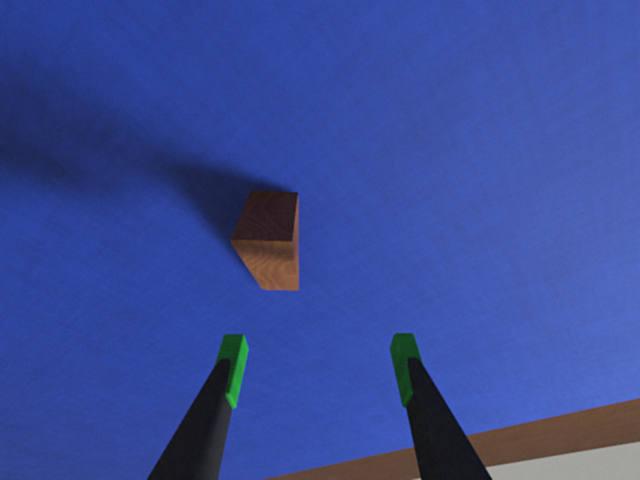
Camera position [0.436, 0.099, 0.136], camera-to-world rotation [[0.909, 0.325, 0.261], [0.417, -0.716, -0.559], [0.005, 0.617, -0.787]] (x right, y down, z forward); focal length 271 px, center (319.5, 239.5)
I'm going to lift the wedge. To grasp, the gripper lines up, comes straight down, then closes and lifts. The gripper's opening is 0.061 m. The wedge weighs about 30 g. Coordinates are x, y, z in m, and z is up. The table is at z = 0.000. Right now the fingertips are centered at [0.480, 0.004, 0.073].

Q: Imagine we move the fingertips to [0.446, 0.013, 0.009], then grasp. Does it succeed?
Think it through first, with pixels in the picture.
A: Open fingertips: [215, 215] and [324, 215]
Their height above the table: 0.009 m
Way in: clear.
The fingers overlap it by 0.034 m from their tips.
Width at the pads: 0.026 m
Once gripped, the pads press on it head-on.
Weight: about 30 g
Center of mass: [274, 247], 0.018 m horizontally from the middle of where it's gripped
The pads can hold that.
Answer: Yes
